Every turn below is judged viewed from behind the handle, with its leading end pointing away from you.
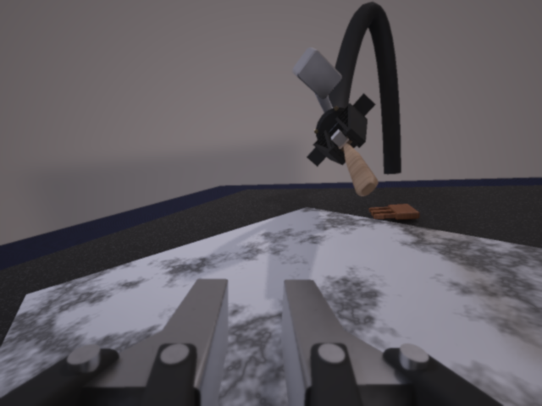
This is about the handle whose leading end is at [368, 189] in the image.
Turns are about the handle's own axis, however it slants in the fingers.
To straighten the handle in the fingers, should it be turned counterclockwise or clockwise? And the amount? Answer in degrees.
0°
